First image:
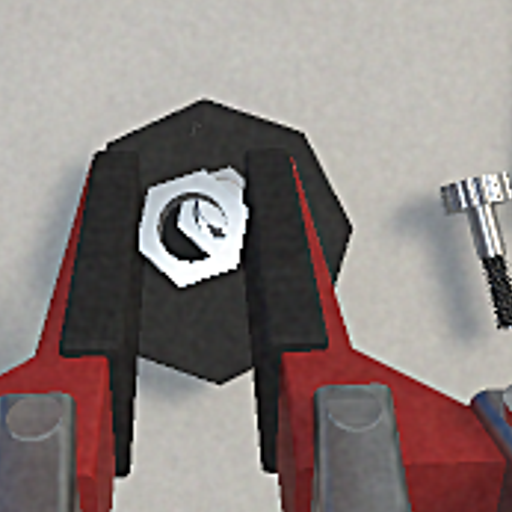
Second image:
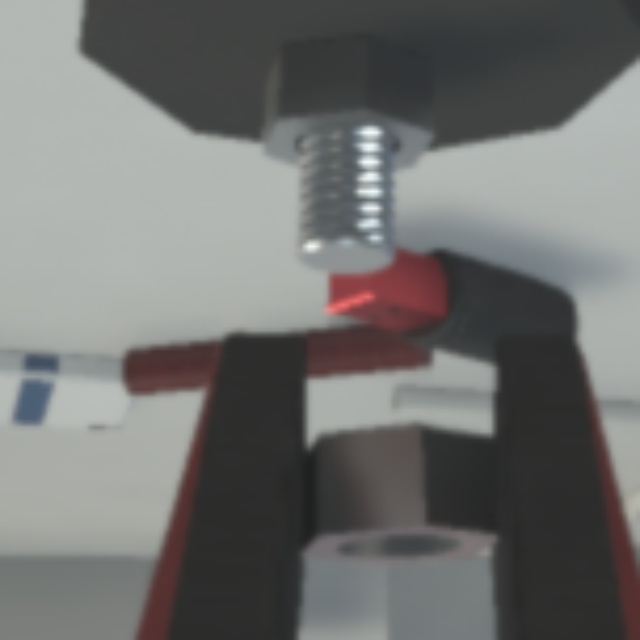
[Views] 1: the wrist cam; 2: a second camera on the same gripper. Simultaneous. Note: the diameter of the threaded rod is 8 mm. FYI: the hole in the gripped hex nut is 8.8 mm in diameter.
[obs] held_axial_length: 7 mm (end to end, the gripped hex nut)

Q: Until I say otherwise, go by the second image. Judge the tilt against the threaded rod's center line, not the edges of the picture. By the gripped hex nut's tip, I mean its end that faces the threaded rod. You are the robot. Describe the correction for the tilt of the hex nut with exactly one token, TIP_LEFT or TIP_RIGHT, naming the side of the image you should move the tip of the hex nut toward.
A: TIP_RIGHT
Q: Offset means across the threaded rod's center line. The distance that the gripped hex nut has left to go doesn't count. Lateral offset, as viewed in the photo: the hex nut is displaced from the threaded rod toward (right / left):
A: Right
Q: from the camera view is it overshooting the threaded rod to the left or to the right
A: to the right
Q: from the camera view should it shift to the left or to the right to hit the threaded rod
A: to the left
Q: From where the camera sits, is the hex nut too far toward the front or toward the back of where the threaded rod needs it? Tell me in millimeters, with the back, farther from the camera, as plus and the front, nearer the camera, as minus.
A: -5.9 mm
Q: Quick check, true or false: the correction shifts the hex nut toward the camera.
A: False
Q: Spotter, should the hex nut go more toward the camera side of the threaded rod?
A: No
